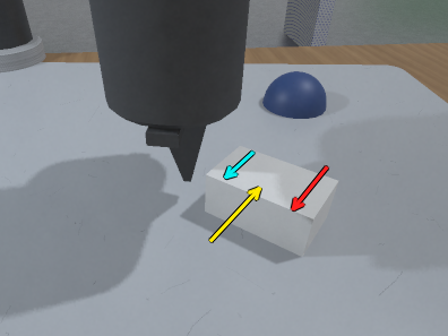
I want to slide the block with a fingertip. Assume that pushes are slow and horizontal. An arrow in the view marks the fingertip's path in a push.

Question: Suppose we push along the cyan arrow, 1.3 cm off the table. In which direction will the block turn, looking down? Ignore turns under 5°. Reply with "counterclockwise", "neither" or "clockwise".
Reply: counterclockwise
